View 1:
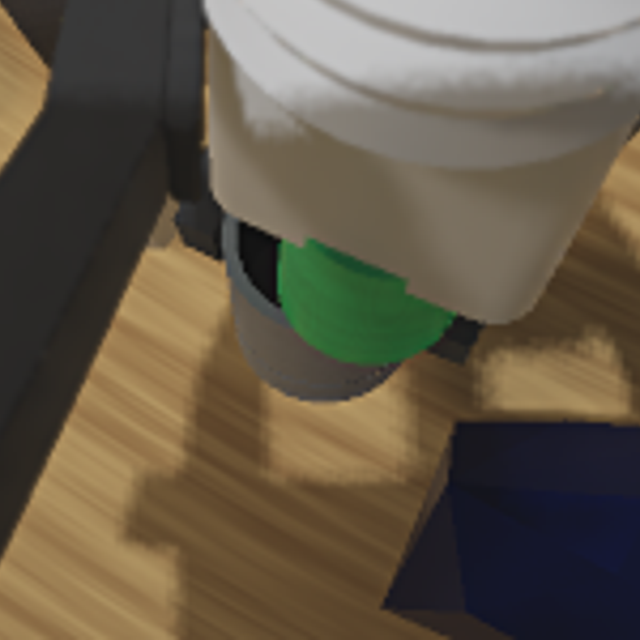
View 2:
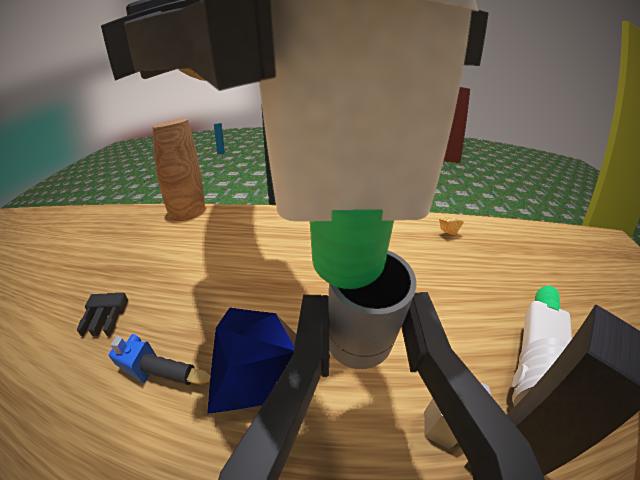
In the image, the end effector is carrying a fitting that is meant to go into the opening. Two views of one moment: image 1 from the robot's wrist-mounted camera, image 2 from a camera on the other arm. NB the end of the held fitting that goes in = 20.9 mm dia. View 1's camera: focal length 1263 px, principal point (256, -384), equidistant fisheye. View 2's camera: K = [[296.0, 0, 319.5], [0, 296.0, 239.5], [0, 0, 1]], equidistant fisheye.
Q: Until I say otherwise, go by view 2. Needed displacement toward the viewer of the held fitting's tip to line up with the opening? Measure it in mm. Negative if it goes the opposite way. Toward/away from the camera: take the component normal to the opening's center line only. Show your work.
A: View 2: tip at (348, 260), opening at (373, 277)
View 1: tip at (369, 284), opening at (329, 235)
Let g be the gap along the axis, d the offset away from view 2's camera, and s the offset to the right in view 2
s ≈ -7.8 mm
In view 2 it looks 3.4 mm out along the axis: 0.66 g + 0.75 d + 0.05 s = 3.4
In view 1 it looks -5.6 mm out along the axis: 0.35 g - 0.77 d + 0.53 s = -5.6
Solving: g = 2.4 mm, d = 3.0 mm
=> 3.0
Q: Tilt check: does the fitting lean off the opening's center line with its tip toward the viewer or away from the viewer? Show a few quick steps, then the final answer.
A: If it were straight, the fitting would be seen about 44° from end-on
It's seen about 40° from end-on
Its back end leans 44 - 40 = 4° toward the viewer, so its tip points away from the viewer
=> Away
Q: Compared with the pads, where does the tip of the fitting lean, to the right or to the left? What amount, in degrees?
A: 0°
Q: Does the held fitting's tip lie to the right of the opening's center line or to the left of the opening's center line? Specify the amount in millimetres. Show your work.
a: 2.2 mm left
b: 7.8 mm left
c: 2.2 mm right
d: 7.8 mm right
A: Tip at (348, 260), opening at (373, 277)
Gap along the axis ≈ 2.4 mm
Pushed straight in, it lands at (347, 265)
Its miss has a component of 26.9 px to the left
Scale that way ≈ 3.45 px/mm
Offset = 26.9 / 3.45 = 7.8 mm
=> b
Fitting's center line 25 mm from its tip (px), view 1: (393, 190)
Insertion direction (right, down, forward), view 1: [0.03, 0.75, 0.66]
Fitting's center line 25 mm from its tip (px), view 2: (353, 189)
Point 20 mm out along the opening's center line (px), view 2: (383, 222)
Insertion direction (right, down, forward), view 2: [0.00, 0.74, 0.67]
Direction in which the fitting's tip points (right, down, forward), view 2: [0.02, 0.69, 0.73]
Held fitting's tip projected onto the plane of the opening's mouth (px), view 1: (368, 290)
